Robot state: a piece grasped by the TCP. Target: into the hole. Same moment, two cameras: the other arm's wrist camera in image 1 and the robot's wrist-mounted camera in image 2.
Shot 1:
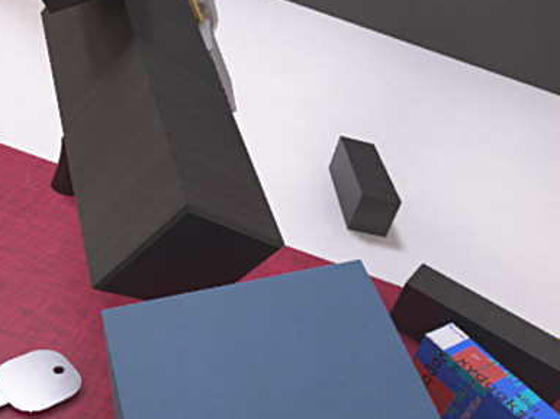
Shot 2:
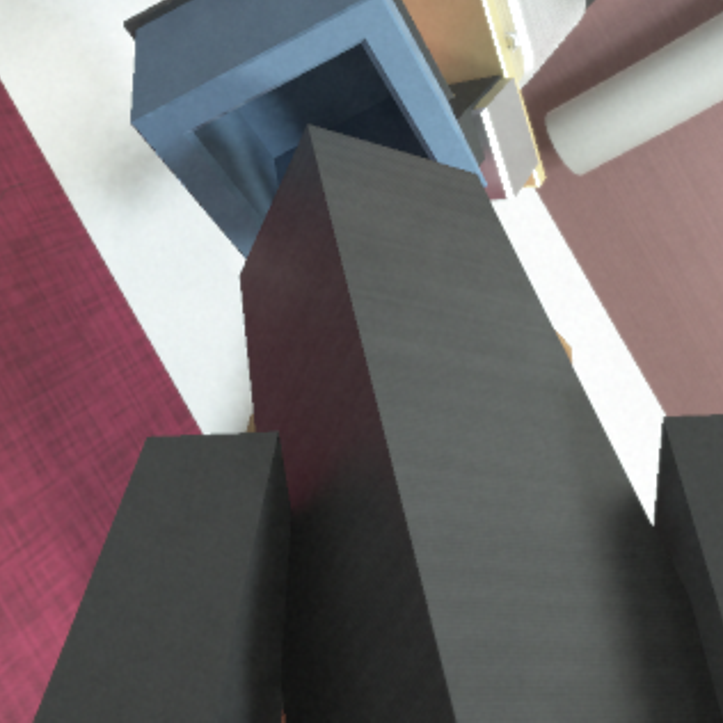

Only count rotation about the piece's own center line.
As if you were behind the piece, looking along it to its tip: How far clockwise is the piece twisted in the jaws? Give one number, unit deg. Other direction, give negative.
29

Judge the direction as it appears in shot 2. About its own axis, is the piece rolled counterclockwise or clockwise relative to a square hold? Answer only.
Clockwise

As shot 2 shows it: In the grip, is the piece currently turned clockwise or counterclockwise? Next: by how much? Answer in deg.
Clockwise, 29 degrees

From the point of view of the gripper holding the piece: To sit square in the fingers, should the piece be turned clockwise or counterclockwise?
Counterclockwise
